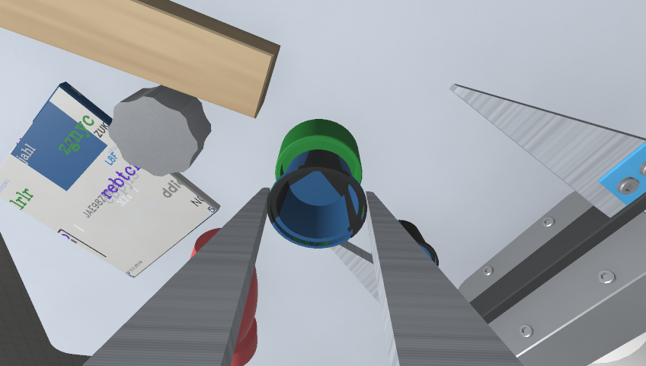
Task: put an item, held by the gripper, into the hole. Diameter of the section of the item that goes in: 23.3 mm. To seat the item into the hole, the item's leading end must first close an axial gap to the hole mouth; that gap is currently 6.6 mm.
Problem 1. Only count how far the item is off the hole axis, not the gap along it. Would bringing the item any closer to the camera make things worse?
Yes
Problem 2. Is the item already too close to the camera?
Yes
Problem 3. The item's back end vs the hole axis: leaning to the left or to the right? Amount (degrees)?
left, 0.6 degrees
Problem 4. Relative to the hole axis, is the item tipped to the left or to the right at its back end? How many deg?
left, 0.6 degrees
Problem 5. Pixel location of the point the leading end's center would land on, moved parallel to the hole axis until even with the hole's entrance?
(319, 170)
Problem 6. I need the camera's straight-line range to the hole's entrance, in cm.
12.2 cm
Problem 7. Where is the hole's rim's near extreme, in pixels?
(319, 141)
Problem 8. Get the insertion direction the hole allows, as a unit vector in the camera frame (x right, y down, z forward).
[0.01, -0.53, 0.85]
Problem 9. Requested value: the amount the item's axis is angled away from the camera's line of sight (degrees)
30.9 degrees
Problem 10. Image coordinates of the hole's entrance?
(318, 176)
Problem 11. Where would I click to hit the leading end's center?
(318, 179)
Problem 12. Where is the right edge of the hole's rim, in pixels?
(357, 177)
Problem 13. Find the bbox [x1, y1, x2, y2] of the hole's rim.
[280, 141, 357, 207]
